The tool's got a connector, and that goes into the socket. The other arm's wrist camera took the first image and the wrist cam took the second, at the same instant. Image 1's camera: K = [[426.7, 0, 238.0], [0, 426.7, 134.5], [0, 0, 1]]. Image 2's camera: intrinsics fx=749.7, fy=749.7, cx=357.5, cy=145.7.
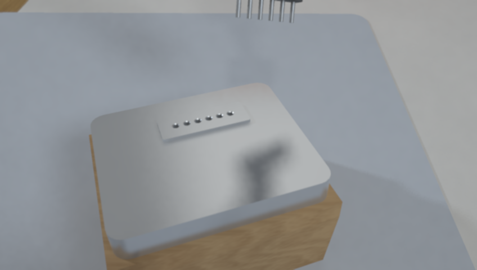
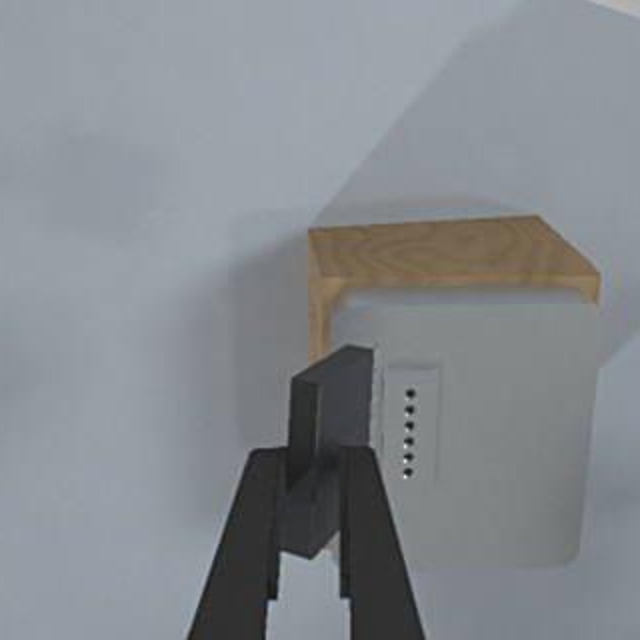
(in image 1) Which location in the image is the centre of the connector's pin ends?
(265, 20)
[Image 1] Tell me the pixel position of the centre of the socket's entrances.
(203, 119)
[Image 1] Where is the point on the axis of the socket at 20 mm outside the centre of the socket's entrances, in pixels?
(200, 82)
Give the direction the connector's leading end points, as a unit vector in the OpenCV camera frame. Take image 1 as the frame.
[-0.07, 0.98, 0.19]
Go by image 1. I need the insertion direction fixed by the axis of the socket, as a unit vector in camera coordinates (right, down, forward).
[0.02, 0.76, 0.65]
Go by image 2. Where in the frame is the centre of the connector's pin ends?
(373, 407)
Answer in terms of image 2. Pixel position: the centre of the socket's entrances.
(409, 434)
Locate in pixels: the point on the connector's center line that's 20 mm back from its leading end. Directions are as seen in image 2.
(334, 440)
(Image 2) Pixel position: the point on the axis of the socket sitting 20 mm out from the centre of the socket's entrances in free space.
(417, 485)
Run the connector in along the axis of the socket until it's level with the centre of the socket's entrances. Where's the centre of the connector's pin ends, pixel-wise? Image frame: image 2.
(366, 324)
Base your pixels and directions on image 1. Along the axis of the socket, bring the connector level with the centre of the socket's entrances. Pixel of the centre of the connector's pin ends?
(263, 89)
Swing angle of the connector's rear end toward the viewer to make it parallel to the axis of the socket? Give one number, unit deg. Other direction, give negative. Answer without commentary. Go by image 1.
29
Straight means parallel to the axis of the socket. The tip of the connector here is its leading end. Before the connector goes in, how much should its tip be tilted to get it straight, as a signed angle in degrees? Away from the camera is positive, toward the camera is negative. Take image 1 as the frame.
+29°
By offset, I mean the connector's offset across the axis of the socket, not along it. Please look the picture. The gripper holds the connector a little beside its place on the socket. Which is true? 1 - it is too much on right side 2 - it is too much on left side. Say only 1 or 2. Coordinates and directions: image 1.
1
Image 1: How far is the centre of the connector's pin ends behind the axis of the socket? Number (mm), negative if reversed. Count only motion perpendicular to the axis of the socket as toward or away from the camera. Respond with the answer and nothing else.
22.5
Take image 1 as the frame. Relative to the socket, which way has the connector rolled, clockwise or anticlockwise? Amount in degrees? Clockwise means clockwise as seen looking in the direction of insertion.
0 degrees
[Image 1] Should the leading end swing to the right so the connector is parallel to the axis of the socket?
Yes
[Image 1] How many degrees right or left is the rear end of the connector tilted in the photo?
5° right.
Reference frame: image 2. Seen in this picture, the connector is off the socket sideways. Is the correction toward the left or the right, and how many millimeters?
Toward the right, 7.9 mm
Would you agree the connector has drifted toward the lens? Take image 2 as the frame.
Yes
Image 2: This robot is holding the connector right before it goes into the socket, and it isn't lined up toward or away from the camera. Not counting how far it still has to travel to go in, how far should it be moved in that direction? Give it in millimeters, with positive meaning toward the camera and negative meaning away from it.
-35.4 mm
